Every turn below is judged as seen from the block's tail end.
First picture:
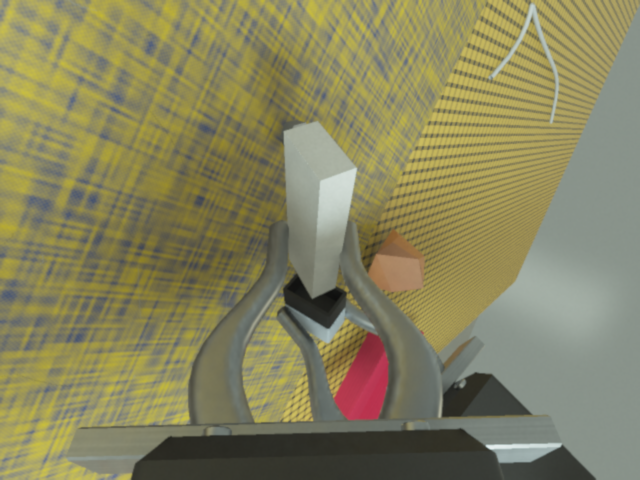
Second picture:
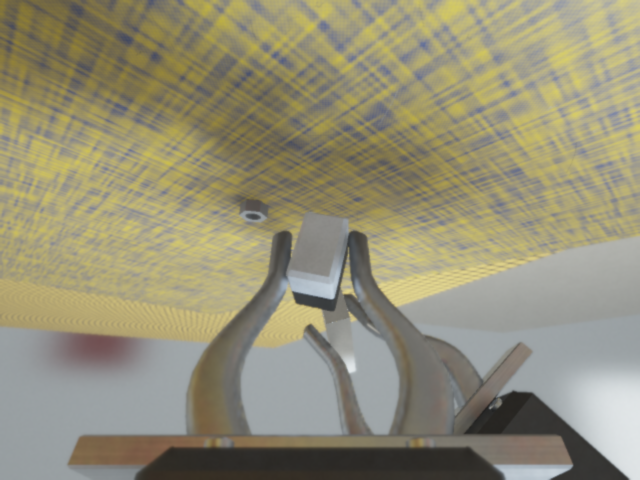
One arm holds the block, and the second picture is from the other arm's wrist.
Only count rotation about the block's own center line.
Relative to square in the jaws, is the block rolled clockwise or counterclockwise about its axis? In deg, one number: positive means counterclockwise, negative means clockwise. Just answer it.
27

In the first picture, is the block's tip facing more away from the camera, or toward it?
away

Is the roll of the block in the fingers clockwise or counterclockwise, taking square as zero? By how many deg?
27 degrees counterclockwise
